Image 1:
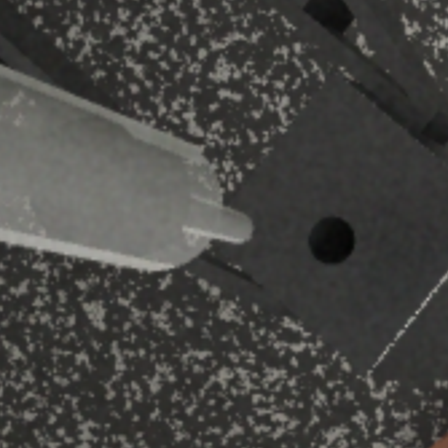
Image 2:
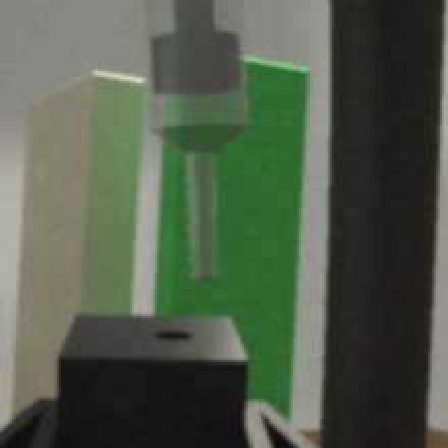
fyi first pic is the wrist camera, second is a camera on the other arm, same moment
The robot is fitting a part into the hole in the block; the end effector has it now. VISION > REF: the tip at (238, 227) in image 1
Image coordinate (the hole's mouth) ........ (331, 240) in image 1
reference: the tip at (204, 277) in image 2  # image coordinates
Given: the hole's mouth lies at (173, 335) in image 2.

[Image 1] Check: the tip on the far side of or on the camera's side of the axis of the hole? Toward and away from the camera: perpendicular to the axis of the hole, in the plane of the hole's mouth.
Far side
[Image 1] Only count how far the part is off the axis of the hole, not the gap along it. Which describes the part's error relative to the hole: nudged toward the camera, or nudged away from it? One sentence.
It's nudged away from the camera.
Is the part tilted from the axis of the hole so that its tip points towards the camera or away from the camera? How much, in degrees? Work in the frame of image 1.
Away, 5 degrees
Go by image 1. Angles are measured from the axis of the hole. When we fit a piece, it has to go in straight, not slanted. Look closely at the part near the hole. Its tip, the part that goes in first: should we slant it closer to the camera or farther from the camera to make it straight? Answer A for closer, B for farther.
A
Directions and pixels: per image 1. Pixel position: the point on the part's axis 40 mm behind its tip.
(18, 161)
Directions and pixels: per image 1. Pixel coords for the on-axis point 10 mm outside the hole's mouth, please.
(287, 229)
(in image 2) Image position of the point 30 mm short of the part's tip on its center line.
(194, 31)
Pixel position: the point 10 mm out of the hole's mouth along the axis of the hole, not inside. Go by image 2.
(175, 260)
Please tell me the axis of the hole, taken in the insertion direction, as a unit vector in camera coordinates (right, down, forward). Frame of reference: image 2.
[-0.02, 0.99, 0.16]
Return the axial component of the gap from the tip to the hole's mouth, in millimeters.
9 mm
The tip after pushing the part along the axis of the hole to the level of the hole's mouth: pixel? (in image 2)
(202, 345)
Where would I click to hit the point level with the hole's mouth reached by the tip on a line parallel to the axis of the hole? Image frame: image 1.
(278, 237)
